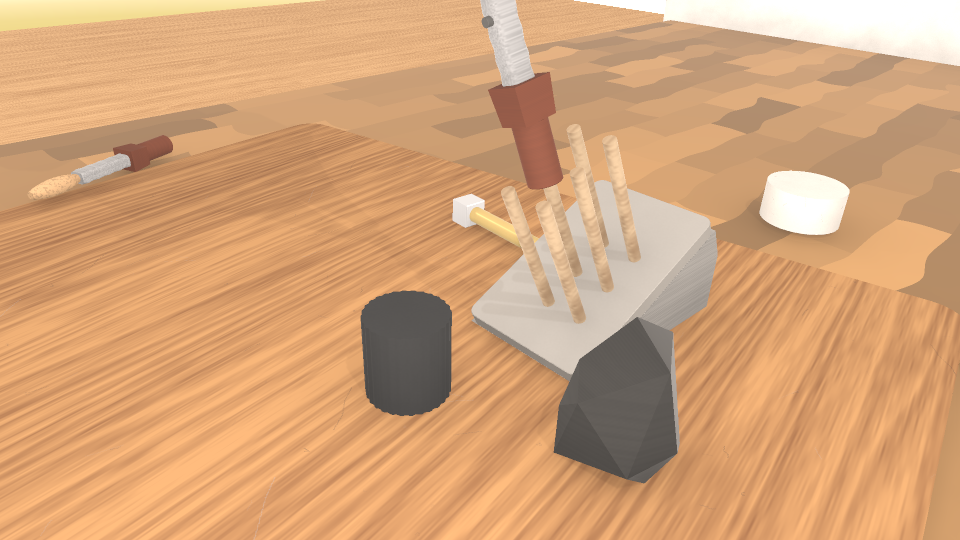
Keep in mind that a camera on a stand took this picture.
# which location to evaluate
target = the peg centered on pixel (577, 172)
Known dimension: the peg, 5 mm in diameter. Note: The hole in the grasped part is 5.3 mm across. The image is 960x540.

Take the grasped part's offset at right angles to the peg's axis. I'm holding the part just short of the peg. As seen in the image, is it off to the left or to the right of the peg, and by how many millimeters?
To the left, 11 mm
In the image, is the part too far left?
Yes
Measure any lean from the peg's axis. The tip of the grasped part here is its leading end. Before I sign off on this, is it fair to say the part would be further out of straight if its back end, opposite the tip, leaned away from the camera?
Yes
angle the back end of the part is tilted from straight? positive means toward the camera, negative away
-22°
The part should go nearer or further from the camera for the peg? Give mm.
Further, 3 mm.
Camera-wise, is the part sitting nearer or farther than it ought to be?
nearer
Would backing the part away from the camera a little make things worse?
No
